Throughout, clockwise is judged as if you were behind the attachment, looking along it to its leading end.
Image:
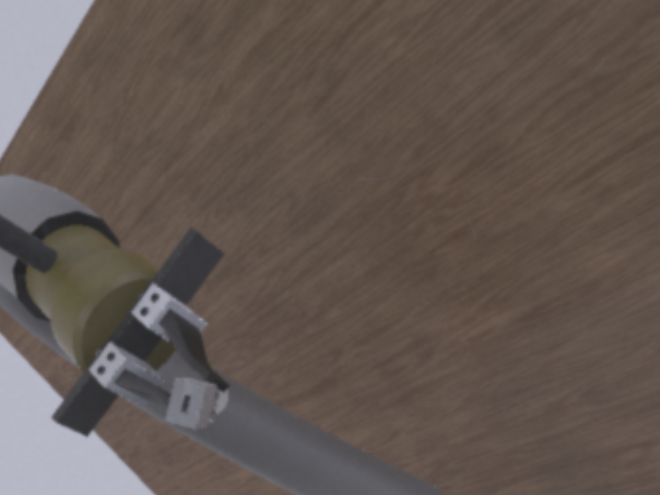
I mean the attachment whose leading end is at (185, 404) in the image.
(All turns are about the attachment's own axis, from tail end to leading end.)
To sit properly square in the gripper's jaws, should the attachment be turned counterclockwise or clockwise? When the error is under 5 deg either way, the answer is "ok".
Counterclockwise
